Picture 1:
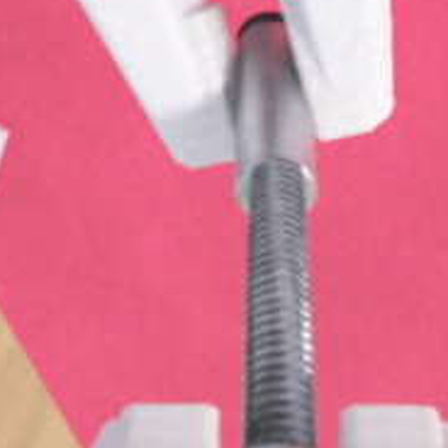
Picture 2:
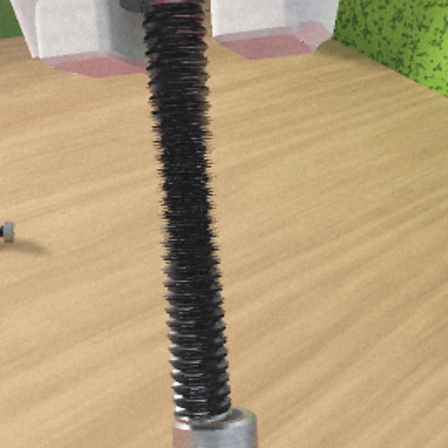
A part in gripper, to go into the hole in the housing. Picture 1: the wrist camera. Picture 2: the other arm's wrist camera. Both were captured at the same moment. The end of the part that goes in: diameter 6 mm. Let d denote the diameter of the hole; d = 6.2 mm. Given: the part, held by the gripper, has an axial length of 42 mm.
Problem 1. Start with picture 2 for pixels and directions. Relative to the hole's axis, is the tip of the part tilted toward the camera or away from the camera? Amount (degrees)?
4° away

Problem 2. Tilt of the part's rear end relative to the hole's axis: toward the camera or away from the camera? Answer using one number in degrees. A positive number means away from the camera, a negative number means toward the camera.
-4
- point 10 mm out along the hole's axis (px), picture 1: (279,261)
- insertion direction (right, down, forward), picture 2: [0.07, 0.99, 0.12]
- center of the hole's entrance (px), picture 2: (213,415)
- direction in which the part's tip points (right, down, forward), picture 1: [0.01, -0.55, 0.84]
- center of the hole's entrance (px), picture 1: (276,195)
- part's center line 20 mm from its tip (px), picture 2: (187,210)
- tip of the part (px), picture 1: (277,177)
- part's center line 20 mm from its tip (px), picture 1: (278,312)
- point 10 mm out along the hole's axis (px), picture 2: (206,319)

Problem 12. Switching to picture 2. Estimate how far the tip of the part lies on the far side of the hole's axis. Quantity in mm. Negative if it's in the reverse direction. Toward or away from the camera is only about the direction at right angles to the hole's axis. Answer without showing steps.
-2.9
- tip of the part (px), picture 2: (202,415)
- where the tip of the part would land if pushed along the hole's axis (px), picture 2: (203,423)
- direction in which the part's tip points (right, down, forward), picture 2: [0.06, 0.98, 0.19]
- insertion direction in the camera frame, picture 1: [-0.02, -0.60, 0.80]
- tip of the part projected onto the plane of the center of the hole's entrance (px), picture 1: (277,172)

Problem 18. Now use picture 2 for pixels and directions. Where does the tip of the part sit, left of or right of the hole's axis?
left

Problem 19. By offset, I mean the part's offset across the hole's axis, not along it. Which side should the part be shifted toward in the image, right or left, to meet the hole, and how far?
Right, 1.1 mm
